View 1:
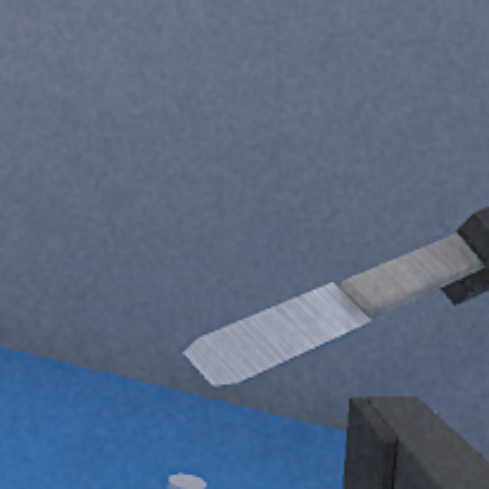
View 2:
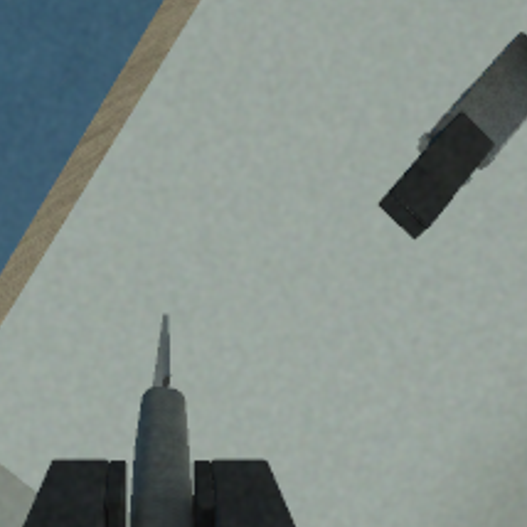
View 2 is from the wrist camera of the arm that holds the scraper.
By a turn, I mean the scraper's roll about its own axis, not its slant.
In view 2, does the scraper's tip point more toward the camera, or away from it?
away

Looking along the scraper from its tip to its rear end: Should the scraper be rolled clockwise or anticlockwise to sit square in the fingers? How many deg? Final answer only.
clockwise, 8 deg

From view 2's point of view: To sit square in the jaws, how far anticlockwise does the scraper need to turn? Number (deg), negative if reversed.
8

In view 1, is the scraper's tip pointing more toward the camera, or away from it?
toward

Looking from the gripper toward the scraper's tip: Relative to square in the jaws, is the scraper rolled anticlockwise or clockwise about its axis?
clockwise
